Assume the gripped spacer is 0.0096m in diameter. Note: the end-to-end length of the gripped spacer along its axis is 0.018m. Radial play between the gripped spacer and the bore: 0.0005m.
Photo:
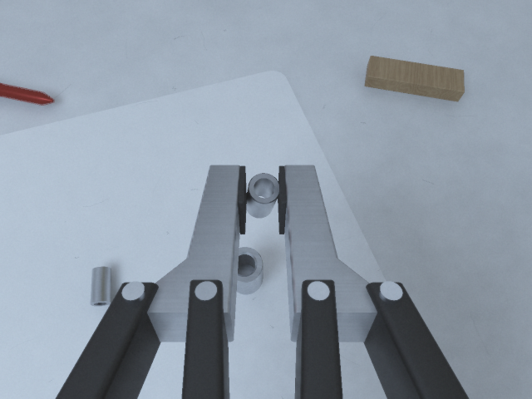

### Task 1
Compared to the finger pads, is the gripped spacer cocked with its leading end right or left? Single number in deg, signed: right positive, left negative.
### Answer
-5

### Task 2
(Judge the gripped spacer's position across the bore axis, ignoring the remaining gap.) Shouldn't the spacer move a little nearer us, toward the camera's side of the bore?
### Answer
Yes

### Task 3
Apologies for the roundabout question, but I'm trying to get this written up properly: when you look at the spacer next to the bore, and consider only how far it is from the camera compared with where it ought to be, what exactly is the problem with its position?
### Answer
It's too far from the camera

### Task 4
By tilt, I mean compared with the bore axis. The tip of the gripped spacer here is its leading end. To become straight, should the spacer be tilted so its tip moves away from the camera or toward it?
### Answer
It should be tilted so its tip moves toward the camera.

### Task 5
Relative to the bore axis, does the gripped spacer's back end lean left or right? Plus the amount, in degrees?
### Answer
4 deg right

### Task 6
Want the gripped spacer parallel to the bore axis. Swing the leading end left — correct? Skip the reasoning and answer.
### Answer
No
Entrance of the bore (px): (244, 264)
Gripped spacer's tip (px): (259, 204)
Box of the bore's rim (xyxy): [233, 253, 255, 274]
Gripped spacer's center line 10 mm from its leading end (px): (261, 196)
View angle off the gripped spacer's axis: 16 deg
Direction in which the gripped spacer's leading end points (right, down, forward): [-0.09, 0.27, 0.96]
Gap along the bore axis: 5.94 cm
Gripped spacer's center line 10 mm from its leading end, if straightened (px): (258, 190)
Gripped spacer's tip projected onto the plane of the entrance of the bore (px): (260, 259)
